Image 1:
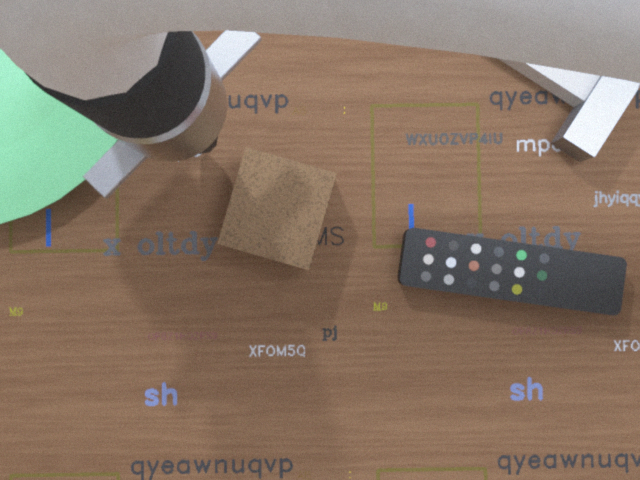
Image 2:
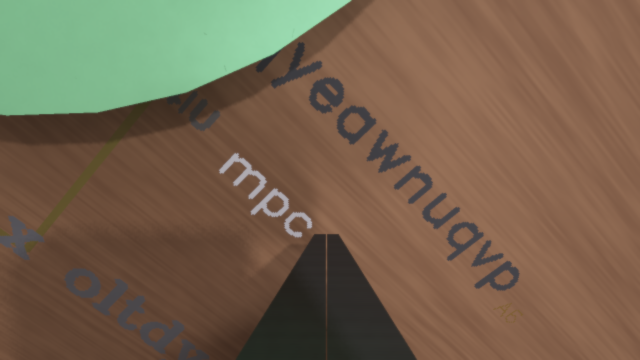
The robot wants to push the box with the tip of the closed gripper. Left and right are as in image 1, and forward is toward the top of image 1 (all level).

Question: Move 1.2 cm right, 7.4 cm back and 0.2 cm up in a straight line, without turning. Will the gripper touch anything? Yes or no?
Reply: Yes
